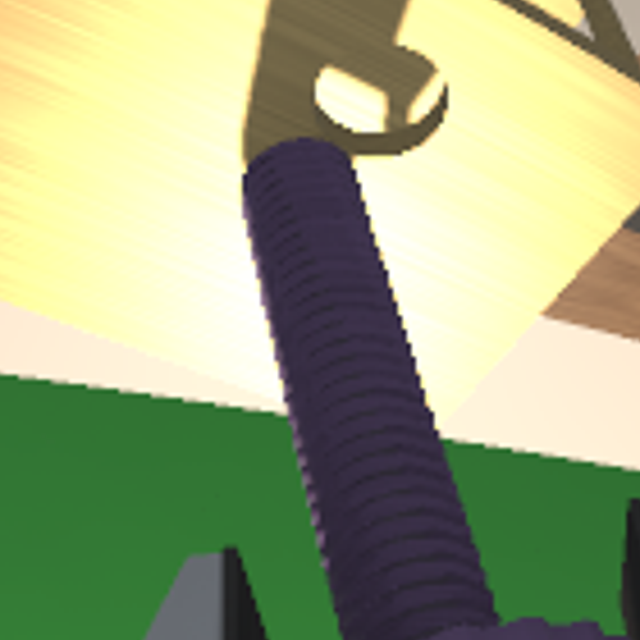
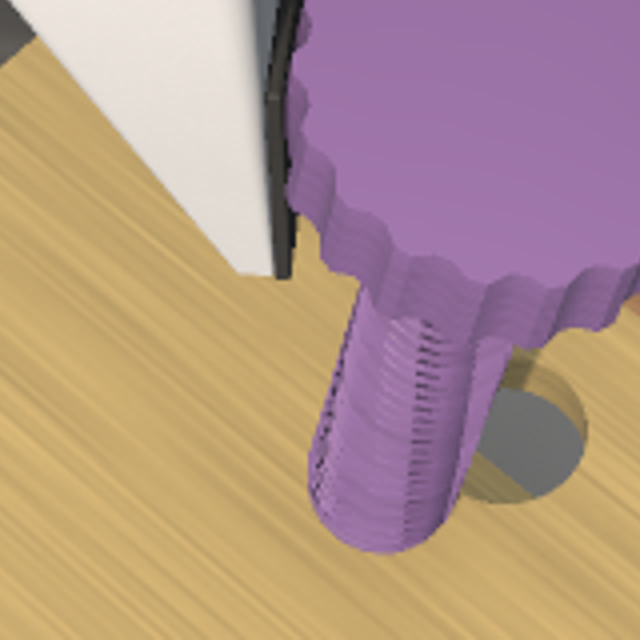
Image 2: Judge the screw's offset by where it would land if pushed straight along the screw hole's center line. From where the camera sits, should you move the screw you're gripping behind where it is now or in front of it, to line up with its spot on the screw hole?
Behind
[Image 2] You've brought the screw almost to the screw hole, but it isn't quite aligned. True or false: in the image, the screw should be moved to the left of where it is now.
False
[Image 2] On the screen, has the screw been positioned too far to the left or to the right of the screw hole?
It has been positioned too far to the left.
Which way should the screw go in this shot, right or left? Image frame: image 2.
It should go right.
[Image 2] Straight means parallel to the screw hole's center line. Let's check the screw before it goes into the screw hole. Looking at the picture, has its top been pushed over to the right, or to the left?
Right
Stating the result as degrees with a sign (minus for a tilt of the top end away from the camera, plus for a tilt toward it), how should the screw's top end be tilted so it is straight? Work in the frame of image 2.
-8°
